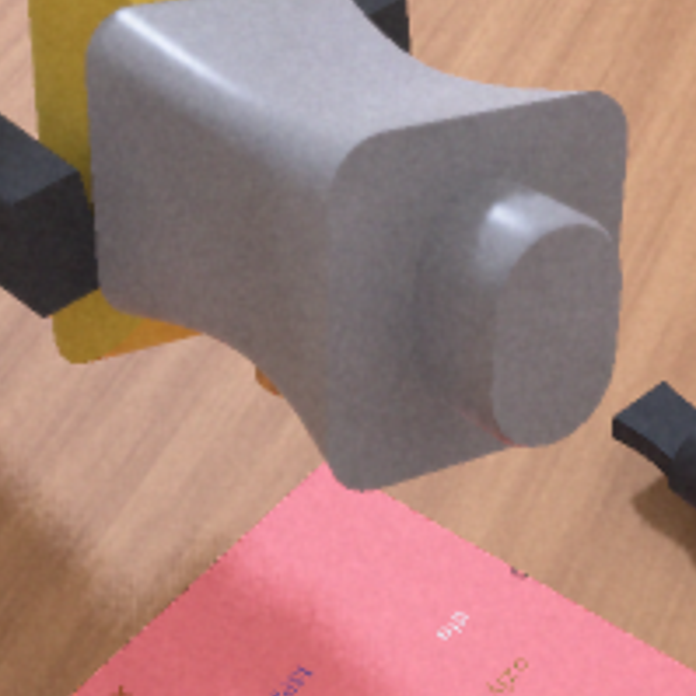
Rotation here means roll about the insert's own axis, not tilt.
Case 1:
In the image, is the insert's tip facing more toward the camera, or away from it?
toward
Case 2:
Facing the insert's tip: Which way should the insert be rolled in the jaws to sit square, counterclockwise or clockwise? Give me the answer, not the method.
counterclockwise
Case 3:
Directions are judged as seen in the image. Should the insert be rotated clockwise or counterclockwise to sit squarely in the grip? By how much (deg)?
15.2 deg counterclockwise
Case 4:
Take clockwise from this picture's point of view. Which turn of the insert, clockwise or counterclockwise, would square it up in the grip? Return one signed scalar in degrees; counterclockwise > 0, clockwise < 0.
15.2
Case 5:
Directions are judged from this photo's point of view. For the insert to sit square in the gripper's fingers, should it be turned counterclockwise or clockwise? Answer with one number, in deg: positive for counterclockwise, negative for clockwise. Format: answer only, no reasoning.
15.2
